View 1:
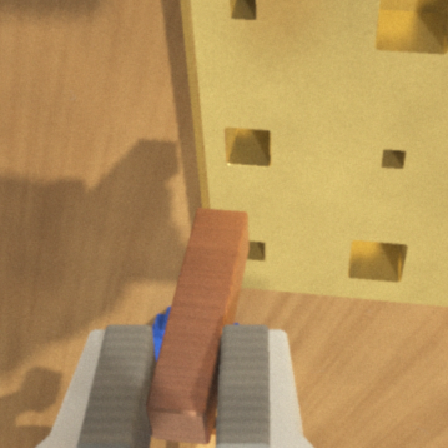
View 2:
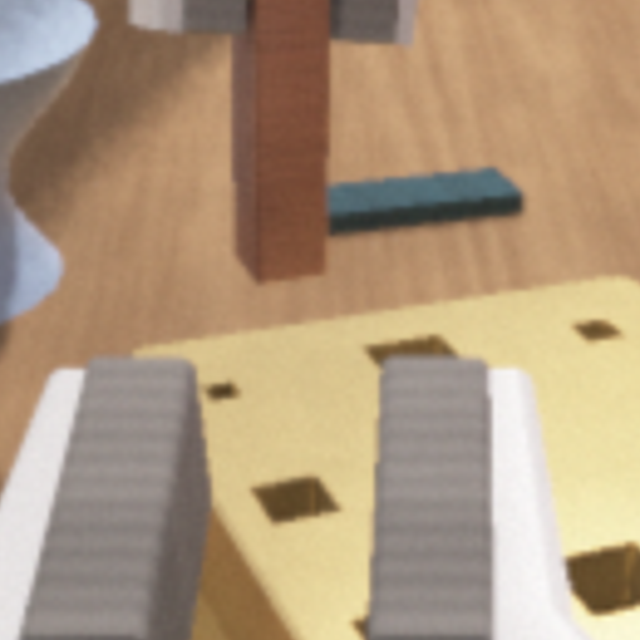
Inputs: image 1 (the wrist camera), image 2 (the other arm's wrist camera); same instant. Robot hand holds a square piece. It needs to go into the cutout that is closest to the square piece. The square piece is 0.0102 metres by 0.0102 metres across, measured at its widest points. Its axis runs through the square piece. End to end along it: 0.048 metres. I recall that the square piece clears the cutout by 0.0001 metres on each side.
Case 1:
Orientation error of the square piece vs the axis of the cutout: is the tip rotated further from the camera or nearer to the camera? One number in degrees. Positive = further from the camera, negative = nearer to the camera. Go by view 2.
0
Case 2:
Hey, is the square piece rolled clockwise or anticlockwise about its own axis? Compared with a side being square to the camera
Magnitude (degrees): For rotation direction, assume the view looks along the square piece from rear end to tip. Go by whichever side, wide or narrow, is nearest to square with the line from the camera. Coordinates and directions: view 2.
Unclear from this view: somewhere between 8° anticlockwise and 39° anticlockwise. A closer look or another angle would help.
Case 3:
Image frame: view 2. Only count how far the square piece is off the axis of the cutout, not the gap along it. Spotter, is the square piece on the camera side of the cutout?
No
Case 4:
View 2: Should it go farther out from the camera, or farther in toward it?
Farther in toward the camera, 7 mm.
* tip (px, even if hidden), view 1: (224, 226)
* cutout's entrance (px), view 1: (248, 148)
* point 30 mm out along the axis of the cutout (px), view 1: (227, 239)
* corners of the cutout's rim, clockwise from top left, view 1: (224, 127), (270, 131), (270, 167), (227, 164)
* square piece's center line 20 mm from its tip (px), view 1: (206, 302)
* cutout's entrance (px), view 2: (295, 498)
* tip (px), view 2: (280, 266)
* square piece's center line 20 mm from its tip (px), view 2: (279, 127)
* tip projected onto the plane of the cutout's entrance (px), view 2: (280, 474)
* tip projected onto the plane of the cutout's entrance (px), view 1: (248, 122)
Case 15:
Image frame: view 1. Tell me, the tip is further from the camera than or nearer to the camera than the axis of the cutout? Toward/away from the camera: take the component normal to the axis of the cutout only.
nearer
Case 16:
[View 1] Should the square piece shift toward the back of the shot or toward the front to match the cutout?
Toward the back
